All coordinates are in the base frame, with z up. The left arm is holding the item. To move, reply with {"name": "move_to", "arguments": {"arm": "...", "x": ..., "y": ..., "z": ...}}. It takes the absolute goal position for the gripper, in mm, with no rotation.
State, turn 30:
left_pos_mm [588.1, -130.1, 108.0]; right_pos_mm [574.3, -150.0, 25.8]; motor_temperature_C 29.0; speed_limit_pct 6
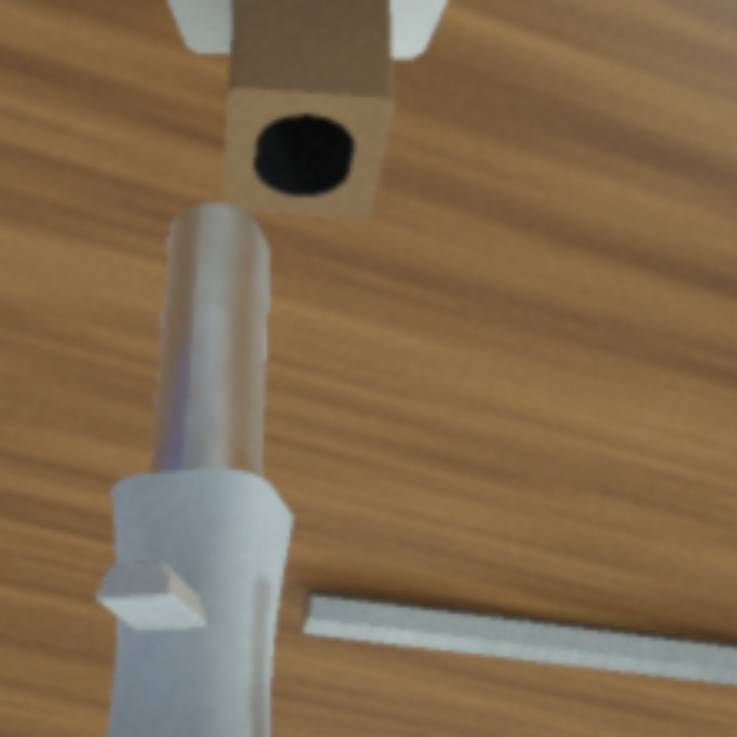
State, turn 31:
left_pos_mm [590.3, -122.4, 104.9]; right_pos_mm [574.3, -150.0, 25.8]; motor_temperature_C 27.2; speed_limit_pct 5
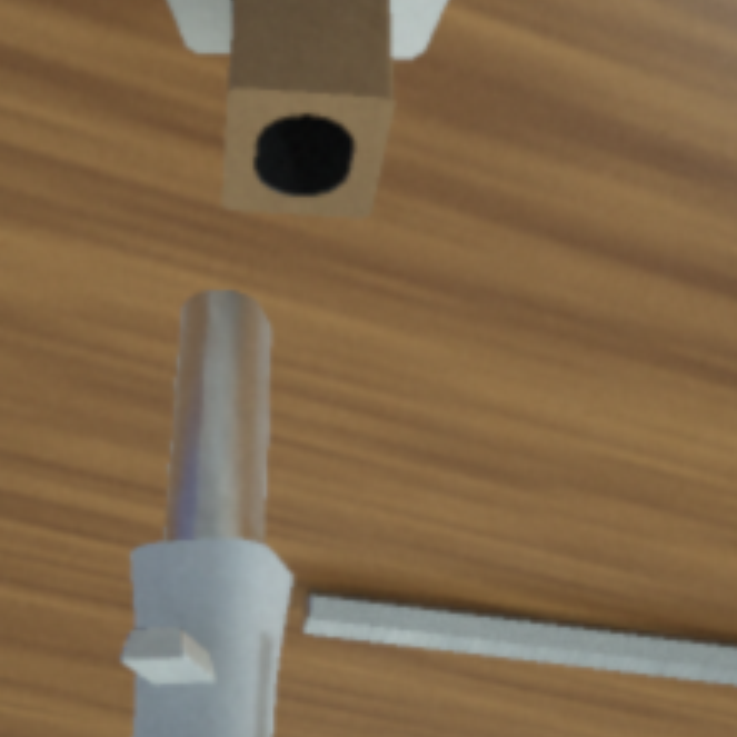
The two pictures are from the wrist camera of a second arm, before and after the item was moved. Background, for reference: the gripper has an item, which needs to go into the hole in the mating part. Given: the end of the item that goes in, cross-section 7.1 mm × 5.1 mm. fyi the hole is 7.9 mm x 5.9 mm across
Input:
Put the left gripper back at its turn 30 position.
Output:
{"name": "move_to", "arguments": {"arm": "left", "x": 588.1, "y": -130.1, "z": 108.0}}
